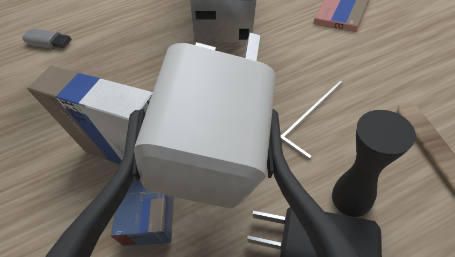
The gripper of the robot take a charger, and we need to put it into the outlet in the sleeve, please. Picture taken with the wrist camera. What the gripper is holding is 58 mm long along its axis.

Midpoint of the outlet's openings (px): (223, 15)
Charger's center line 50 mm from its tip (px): (198, 164)
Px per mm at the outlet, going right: 2.4
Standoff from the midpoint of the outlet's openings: 17.5 mm
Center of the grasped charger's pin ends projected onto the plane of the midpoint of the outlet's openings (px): (222, 21)

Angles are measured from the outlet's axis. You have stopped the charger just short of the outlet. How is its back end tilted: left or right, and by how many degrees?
Left, 10.3°

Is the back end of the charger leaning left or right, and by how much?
Left, 10.3°

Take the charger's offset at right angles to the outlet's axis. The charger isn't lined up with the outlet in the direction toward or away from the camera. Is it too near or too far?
Too far

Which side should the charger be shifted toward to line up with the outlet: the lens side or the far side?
the lens side

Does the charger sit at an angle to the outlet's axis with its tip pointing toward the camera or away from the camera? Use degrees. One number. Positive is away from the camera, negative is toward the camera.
0.9

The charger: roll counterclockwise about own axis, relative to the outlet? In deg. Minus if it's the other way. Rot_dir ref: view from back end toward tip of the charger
-10.1

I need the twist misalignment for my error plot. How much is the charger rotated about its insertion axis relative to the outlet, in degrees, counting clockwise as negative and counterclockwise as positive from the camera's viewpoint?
-10.1°
